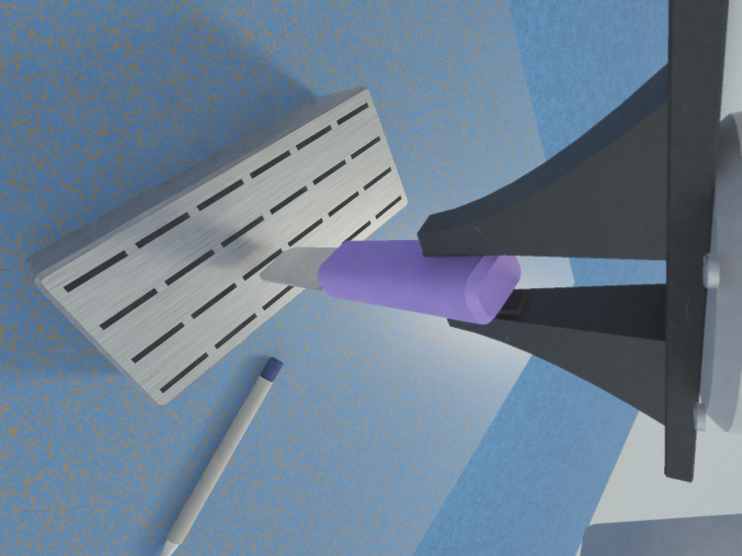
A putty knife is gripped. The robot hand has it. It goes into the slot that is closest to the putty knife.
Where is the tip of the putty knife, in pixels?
[271, 263]
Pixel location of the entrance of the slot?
[263, 264]
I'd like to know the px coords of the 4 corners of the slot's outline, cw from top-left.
[242, 276], [280, 248], [283, 252], [244, 281]
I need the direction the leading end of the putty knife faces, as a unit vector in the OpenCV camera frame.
[-0.62, -0.06, 0.78]
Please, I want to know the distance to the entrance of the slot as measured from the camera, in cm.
20.7 cm
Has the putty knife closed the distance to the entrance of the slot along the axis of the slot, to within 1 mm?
no
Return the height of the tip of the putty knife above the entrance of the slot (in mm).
5.0 mm
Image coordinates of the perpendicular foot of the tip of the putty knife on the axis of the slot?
[268, 265]
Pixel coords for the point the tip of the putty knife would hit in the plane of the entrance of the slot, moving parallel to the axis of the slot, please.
[266, 261]
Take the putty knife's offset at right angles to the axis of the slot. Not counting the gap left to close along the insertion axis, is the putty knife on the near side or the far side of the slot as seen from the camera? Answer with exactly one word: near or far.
far
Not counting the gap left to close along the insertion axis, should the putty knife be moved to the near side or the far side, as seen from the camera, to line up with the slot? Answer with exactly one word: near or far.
near
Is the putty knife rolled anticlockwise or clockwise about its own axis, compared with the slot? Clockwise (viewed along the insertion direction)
anticlockwise
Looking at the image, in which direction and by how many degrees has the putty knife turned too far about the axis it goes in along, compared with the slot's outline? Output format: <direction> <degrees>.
counterclockwise 6
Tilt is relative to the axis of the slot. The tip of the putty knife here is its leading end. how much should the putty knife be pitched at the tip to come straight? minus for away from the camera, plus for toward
+6°
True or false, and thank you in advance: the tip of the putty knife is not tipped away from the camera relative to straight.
False
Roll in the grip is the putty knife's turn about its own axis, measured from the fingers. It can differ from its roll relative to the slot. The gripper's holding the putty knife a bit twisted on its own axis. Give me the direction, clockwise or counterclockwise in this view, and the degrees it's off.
Counterclockwise, 6°
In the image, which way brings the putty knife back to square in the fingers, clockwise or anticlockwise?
clockwise
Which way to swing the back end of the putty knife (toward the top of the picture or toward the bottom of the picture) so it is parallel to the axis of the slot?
down
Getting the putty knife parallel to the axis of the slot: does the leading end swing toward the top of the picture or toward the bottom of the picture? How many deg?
up, 5 deg
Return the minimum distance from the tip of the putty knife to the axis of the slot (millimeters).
2.2 mm
